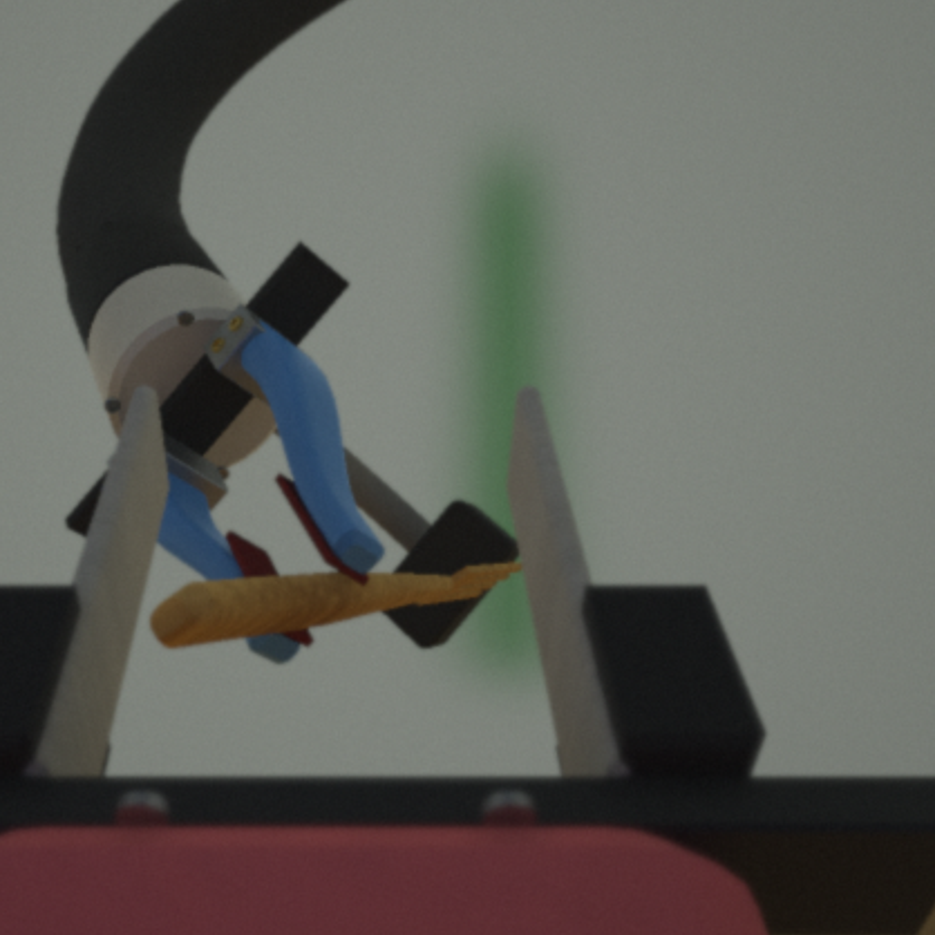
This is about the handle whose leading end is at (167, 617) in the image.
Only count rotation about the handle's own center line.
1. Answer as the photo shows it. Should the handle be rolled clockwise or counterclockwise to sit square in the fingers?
Counterclockwise
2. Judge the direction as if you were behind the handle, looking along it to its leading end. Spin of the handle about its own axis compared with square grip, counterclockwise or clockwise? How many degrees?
Counterclockwise, 18 degrees
